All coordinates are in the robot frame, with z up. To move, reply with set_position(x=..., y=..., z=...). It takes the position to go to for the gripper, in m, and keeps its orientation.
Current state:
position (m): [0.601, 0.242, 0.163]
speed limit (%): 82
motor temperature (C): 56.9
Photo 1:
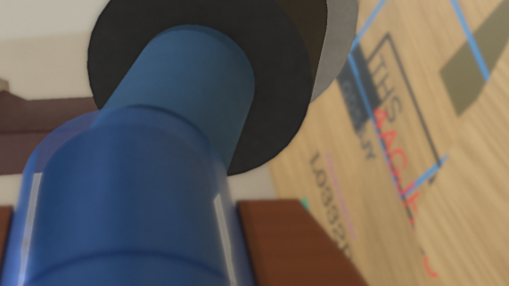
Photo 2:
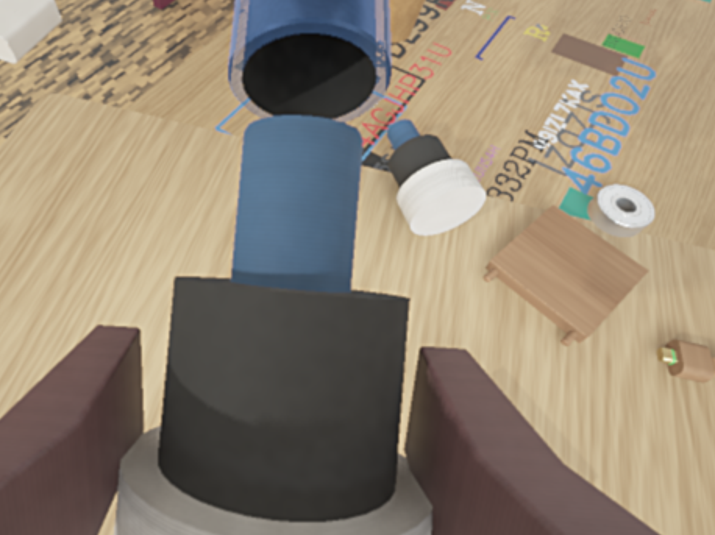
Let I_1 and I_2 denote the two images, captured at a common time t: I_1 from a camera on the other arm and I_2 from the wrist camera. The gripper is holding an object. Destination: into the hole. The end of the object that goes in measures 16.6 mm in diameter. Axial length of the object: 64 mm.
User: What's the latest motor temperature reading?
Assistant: 56.9 C

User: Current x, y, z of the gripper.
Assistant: [0.601, 0.242, 0.163]
